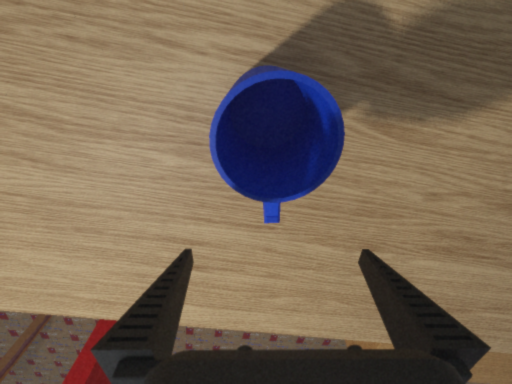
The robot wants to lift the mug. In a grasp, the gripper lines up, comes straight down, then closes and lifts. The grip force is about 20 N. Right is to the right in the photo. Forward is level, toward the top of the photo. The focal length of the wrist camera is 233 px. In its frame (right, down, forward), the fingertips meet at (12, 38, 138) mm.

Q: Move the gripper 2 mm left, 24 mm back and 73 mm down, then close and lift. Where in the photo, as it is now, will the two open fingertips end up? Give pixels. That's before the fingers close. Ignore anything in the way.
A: (211, 216) and (320, 217)

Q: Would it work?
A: No.
